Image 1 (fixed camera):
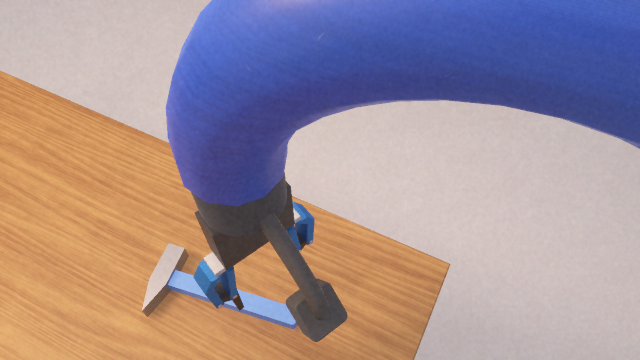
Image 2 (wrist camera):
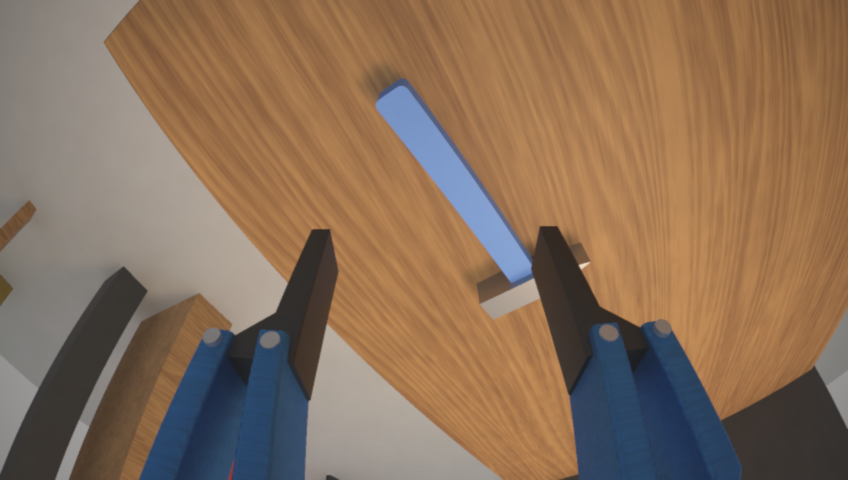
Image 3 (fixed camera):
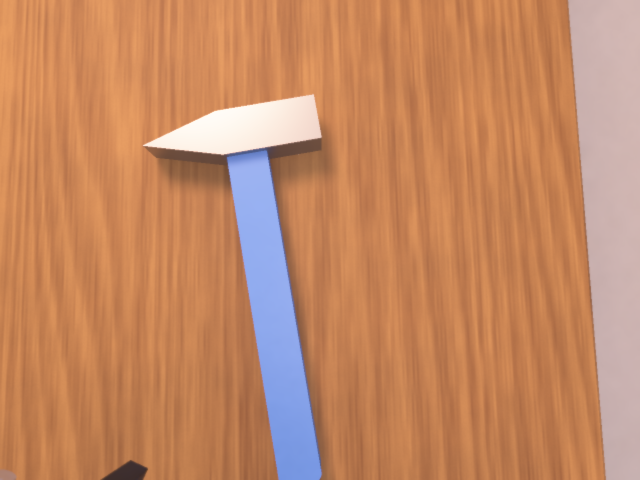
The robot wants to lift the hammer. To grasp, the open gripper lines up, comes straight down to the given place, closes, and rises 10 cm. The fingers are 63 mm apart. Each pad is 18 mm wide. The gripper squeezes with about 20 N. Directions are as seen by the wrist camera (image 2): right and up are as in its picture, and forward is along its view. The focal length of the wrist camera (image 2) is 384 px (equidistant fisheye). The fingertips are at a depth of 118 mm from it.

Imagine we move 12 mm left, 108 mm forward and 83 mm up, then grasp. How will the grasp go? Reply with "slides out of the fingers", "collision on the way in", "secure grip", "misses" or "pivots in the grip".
pivots in the grip

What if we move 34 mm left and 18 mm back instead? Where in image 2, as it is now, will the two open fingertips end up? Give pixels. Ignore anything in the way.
[211, 252] and [428, 250]

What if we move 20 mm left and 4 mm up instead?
[274, 239] and [472, 236]
